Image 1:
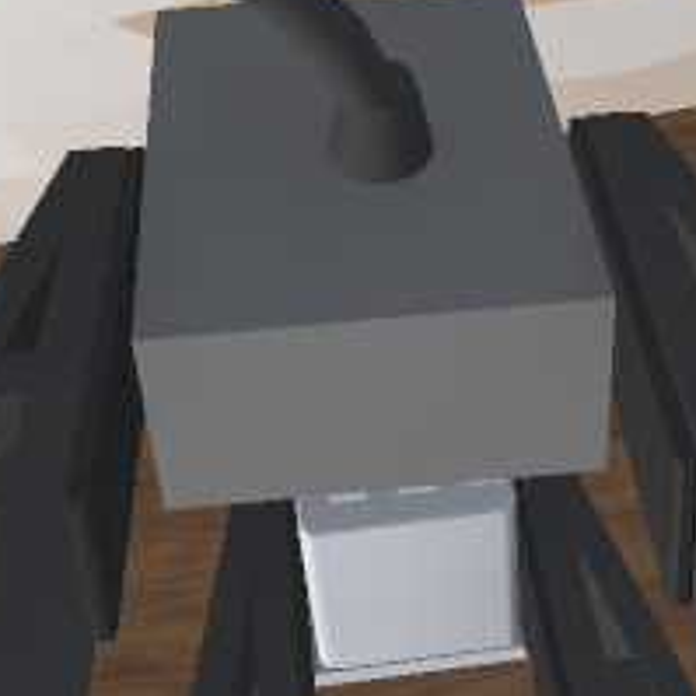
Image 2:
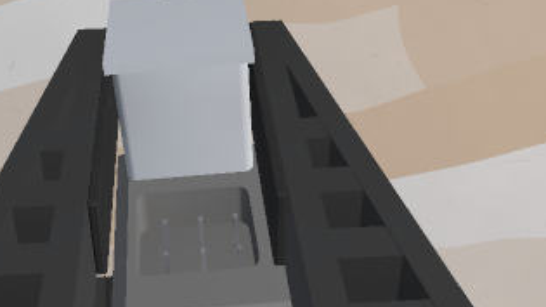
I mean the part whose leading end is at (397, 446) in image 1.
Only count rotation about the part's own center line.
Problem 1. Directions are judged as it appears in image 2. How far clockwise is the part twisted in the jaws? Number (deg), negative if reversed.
0
